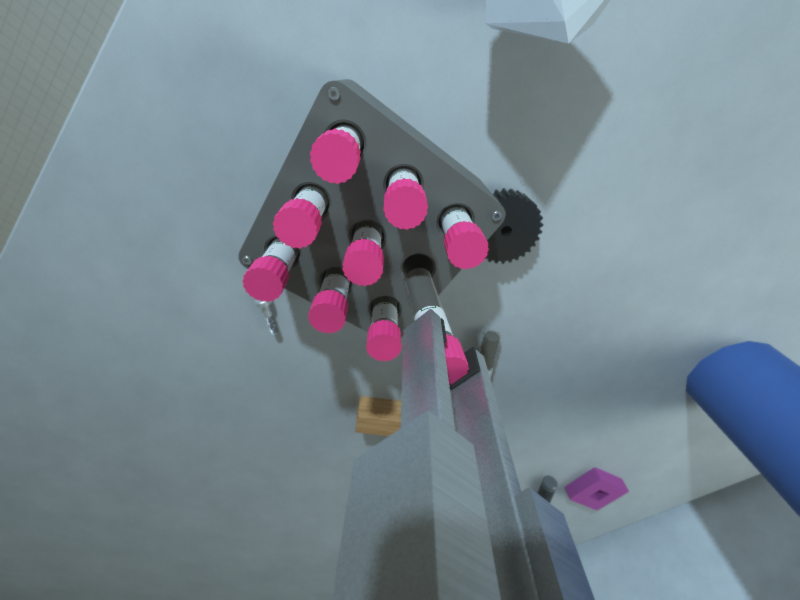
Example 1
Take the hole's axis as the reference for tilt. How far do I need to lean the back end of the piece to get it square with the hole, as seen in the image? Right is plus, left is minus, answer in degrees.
-6.4°

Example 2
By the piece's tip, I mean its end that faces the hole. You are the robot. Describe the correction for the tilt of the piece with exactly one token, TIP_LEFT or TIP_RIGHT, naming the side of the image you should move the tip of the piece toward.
TIP_RIGHT

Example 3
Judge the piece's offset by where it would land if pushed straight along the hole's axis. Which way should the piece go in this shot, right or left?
It should go right.

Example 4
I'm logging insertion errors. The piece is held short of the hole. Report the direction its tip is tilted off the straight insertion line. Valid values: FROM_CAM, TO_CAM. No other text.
TO_CAM

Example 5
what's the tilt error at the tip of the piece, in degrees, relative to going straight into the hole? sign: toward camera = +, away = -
+8.5°
